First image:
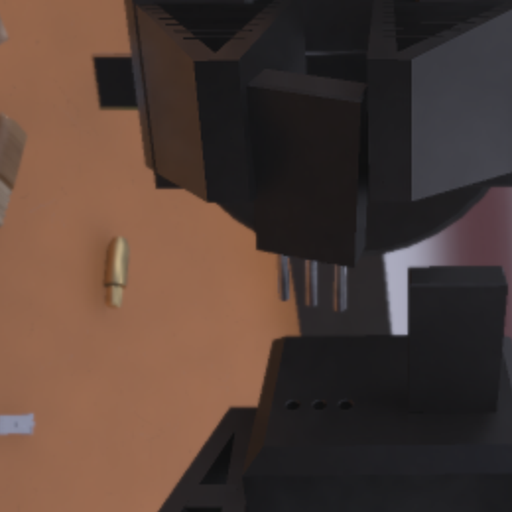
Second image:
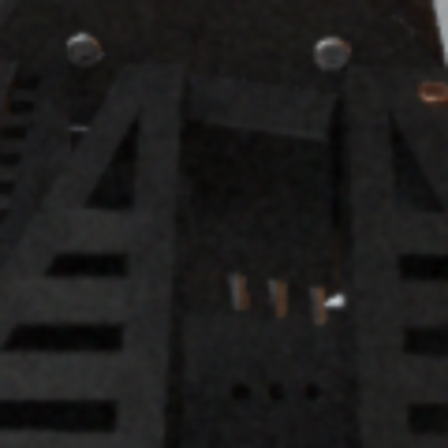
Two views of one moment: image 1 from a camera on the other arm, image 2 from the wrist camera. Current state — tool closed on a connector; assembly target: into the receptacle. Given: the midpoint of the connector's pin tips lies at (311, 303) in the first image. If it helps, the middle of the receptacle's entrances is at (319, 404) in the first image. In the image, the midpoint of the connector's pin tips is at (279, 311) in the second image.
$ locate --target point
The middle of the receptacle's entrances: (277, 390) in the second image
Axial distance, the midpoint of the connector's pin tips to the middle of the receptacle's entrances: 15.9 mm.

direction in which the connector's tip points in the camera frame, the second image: [0.06, 0.76, 0.64]
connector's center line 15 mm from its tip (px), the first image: (310, 194)
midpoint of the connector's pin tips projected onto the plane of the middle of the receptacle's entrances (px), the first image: (319, 404)

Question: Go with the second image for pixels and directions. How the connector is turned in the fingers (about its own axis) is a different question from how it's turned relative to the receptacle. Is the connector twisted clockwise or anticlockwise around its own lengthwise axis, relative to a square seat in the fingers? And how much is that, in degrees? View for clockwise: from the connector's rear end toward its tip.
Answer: 13° clockwise

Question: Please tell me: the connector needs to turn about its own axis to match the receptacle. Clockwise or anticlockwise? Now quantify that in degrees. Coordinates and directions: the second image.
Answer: 13° anticlockwise

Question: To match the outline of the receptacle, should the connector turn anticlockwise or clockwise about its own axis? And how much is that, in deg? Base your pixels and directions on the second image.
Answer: 13° anticlockwise
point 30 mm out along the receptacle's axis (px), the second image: (281, 224)
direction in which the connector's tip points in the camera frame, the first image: [-0.06, 0.80, 0.60]
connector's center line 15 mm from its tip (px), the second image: (269, 205)

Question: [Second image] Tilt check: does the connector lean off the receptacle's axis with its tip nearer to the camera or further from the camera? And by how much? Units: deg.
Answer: 5° nearer

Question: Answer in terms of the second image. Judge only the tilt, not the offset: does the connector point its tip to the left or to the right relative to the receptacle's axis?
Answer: right

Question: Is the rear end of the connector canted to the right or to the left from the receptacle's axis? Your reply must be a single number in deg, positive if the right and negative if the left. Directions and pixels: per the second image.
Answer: -4
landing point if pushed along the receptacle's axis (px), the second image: (277, 391)
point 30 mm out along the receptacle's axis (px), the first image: (303, 196)

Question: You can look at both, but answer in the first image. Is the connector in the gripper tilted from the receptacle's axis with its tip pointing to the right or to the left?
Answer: left

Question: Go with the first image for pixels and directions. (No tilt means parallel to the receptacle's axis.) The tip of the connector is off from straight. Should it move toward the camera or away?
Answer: toward

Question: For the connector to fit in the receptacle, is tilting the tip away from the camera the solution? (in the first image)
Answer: No

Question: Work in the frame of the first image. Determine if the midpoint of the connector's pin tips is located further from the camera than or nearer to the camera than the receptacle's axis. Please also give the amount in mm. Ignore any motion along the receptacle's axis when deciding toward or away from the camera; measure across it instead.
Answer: 0.1 mm further
